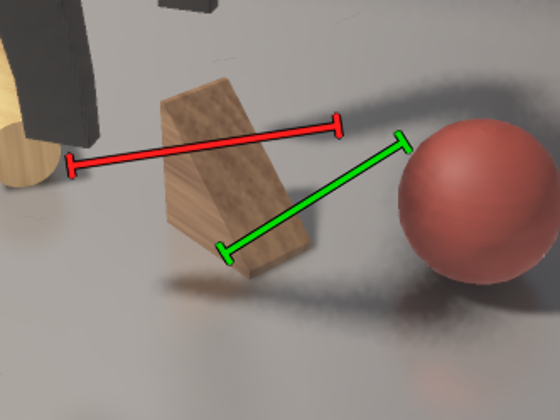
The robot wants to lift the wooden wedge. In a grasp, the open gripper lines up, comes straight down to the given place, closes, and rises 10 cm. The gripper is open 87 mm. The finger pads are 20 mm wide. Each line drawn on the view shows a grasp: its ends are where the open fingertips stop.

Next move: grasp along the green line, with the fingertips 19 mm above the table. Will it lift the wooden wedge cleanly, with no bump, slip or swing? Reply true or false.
false
